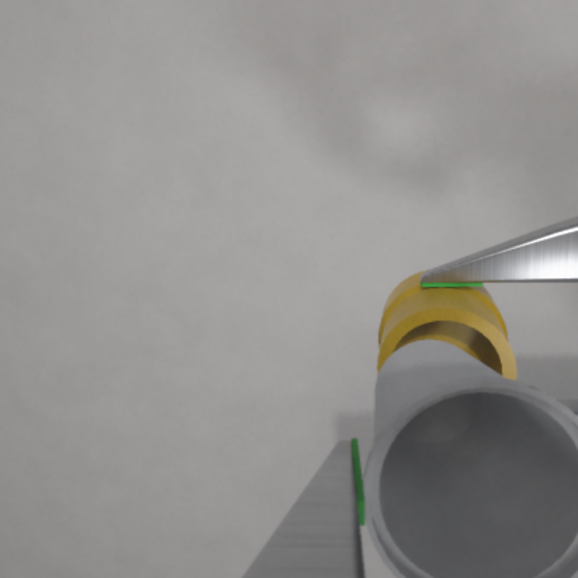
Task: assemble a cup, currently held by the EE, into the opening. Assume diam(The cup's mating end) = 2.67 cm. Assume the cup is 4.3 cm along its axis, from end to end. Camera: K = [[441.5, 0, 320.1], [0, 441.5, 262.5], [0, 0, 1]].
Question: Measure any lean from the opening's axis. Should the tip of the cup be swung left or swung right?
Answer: It should be swung right.
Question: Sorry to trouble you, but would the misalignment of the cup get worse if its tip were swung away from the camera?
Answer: Yes
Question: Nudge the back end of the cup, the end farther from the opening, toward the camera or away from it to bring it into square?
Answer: Away from it
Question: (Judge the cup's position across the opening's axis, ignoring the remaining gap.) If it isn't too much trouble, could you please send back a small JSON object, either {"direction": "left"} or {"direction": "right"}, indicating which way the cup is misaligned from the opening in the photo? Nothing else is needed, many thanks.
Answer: {"direction": "left"}
